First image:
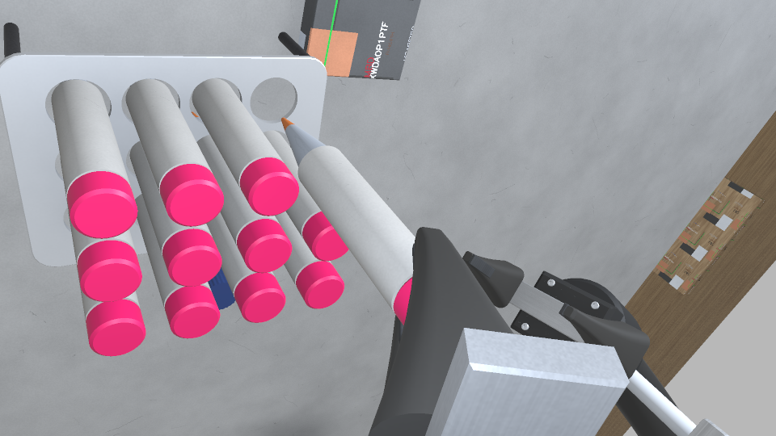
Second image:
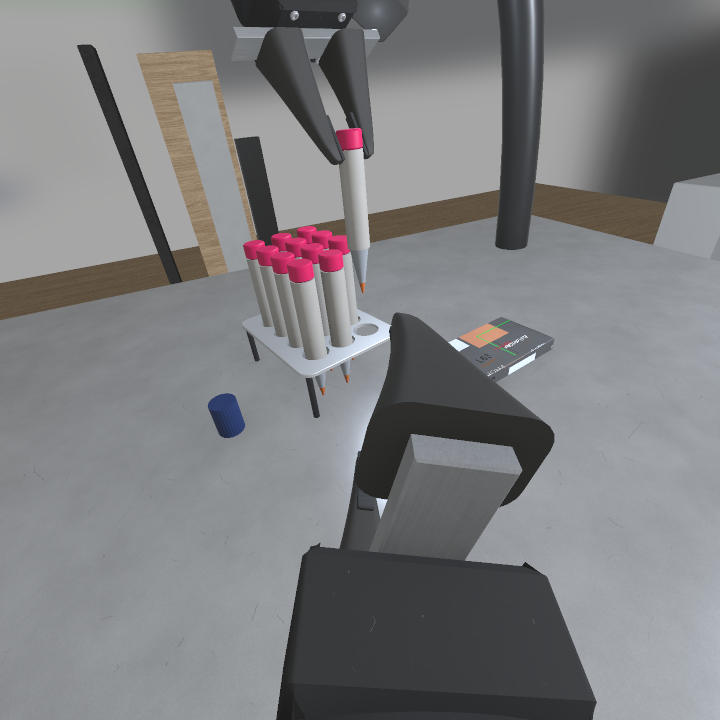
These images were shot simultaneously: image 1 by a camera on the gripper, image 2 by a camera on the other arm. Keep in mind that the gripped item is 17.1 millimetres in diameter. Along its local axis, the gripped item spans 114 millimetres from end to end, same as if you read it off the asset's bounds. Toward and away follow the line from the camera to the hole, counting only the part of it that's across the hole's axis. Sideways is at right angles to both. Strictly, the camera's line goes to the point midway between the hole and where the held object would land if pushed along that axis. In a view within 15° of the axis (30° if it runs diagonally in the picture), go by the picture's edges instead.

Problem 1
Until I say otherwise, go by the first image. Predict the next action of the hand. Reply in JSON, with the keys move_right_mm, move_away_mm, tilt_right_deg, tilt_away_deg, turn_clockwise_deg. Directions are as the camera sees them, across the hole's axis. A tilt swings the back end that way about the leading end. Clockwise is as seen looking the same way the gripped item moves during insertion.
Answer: {"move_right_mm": 1.9, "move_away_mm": 8.9, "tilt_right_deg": 0, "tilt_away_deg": 0, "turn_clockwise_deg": 0}
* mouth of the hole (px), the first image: (274,100)
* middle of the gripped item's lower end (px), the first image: (283,119)
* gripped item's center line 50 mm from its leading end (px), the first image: (336,187)
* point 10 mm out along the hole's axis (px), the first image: (282,110)
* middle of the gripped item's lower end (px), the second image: (363,292)
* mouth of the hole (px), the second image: (365,329)
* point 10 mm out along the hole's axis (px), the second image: (364,318)
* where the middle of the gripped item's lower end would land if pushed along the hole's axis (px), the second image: (365,324)
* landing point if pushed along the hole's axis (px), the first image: (259,88)

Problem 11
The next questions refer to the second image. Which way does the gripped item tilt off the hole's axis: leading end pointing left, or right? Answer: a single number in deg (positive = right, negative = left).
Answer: 0
